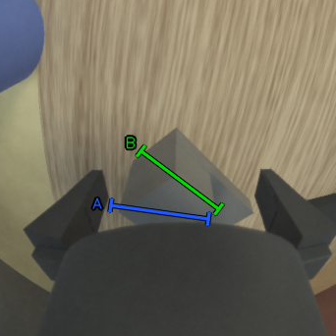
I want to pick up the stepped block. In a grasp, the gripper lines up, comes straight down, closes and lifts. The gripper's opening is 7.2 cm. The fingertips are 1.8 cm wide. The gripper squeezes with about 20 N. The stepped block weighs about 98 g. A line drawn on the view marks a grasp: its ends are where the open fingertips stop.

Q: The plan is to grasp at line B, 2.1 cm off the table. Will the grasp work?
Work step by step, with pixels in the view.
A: Open fingertips: [140, 151] and [218, 209]
Way in: clear.
The fingers overlap it by 3.0 cm from their tips.
Width at the pads: 3.3 cm
Once gripped, the pads press on it head-on.
Weight: about 98 g
Center of mass: [185, 190], 1.7 cm horizontally from the middle of where it's gripped
The pads can hold that.
Answer: Yes.
